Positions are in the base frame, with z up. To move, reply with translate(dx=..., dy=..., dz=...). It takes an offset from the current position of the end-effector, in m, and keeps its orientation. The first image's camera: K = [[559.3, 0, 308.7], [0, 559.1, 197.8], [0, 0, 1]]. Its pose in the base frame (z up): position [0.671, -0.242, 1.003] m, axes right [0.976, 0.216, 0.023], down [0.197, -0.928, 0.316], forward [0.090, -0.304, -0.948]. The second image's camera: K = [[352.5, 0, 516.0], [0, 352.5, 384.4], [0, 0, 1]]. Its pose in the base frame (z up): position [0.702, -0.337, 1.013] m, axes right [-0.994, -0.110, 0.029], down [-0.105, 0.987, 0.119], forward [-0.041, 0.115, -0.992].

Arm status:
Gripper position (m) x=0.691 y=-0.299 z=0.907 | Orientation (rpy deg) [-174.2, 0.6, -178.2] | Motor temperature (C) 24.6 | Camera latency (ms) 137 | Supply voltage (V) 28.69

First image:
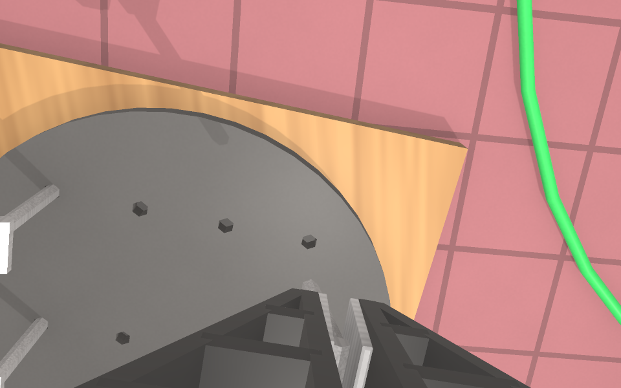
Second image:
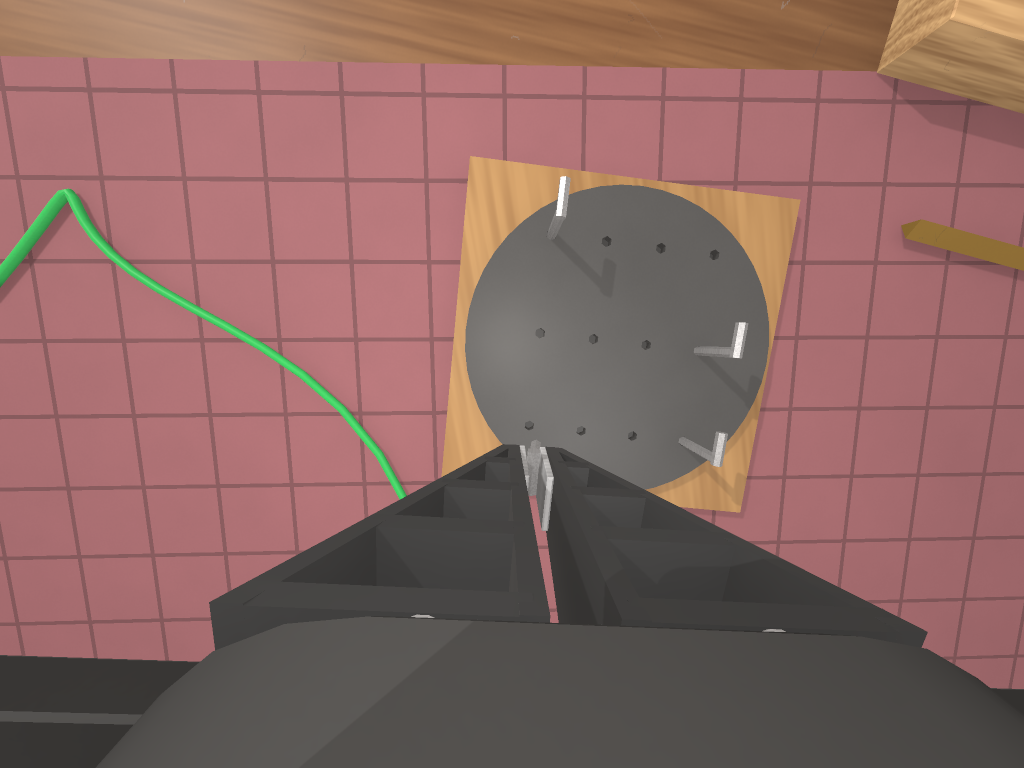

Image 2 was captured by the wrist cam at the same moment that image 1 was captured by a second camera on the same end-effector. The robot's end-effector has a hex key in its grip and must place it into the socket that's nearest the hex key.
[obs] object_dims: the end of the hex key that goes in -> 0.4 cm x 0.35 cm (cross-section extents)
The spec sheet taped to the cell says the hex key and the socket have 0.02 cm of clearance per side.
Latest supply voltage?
28.69 V
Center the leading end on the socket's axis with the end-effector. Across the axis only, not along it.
translate(dx=0.001, dy=0.000, dz=0.000)
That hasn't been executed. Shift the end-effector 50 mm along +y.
translate(dx=0.000, dy=0.050, dz=0.000)
